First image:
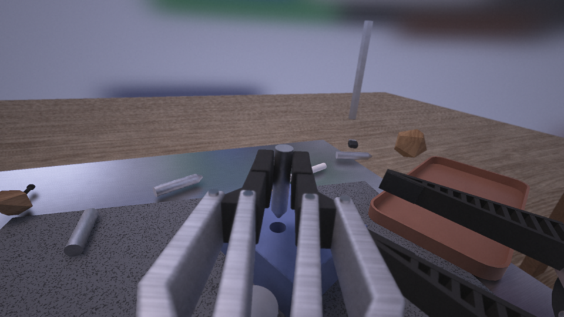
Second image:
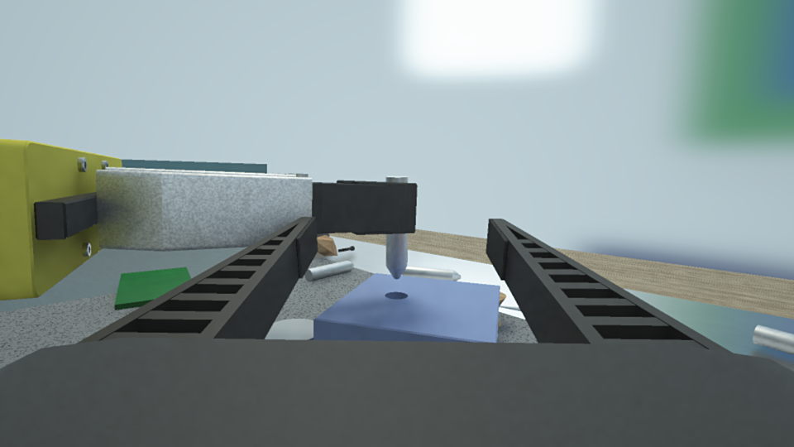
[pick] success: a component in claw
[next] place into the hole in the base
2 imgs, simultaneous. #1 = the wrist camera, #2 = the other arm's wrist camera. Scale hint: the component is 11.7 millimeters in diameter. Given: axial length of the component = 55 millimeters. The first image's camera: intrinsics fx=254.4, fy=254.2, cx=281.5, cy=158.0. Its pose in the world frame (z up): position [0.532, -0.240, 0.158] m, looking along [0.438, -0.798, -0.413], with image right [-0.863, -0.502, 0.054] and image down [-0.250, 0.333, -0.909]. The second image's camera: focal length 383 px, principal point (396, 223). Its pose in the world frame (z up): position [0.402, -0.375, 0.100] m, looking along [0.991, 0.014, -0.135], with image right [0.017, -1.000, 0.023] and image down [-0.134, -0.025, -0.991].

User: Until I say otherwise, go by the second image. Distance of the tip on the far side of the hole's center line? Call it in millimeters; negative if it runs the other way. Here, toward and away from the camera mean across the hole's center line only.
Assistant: 0.0

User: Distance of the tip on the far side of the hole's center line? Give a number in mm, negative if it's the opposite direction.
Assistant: 0.0

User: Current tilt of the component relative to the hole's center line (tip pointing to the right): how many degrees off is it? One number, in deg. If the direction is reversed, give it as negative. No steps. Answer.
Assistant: 1.1

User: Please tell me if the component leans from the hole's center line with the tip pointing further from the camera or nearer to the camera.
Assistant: Further

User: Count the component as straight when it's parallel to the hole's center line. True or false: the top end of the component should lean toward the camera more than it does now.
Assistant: False

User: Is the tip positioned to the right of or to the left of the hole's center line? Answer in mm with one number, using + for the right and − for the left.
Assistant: -0.1
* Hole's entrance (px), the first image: (277, 227)
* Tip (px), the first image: (278, 216)
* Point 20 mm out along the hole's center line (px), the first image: (279, 204)
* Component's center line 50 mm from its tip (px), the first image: (283, 154)
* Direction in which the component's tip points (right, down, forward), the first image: [-0.07, 0.89, 0.44]
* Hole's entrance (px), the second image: (396, 295)
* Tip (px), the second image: (396, 278)
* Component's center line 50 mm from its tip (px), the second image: (397, 186)
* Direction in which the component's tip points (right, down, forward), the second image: [0.00, 0.99, 0.17]
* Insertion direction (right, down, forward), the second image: [-0.02, 0.99, 0.13]
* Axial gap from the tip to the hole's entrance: 9.7 mm
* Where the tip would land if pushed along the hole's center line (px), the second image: (396, 295)
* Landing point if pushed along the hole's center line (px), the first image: (277, 227)
